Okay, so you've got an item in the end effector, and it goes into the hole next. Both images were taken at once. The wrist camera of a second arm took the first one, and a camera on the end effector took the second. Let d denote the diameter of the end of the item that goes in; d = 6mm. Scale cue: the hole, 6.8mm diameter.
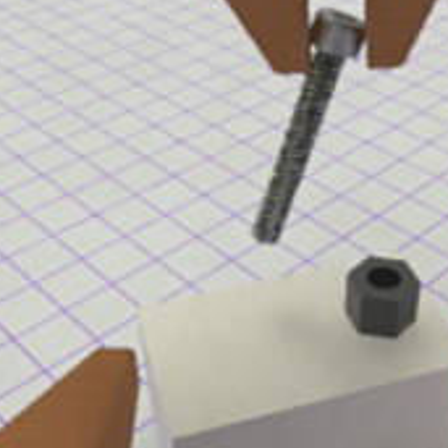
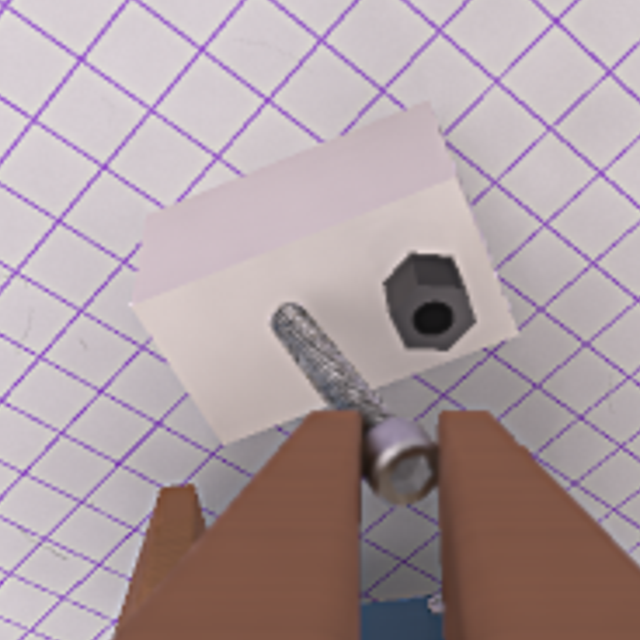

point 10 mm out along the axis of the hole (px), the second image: (442, 357)
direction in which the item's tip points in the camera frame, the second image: [-0.39, -0.38, 0.84]
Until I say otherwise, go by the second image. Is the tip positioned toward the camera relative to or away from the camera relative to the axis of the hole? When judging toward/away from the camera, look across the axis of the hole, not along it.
toward
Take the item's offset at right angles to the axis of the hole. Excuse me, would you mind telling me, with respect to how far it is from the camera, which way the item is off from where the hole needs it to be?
Too near the camera
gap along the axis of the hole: 4.8 mm
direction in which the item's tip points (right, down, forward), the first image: [-0.31, 0.81, 0.49]
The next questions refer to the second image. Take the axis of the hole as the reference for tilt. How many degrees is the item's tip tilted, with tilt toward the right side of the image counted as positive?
-18°
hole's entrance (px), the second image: (433, 318)
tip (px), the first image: (264, 237)
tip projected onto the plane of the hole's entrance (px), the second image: (286, 301)
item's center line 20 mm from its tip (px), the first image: (297, 145)
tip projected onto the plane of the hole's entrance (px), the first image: (264, 256)
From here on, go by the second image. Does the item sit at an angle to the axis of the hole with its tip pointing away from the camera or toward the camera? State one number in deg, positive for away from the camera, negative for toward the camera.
+7
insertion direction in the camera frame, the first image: [0.00, 0.78, 0.63]
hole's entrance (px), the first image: (383, 278)
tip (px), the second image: (287, 319)
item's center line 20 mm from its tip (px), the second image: (335, 379)
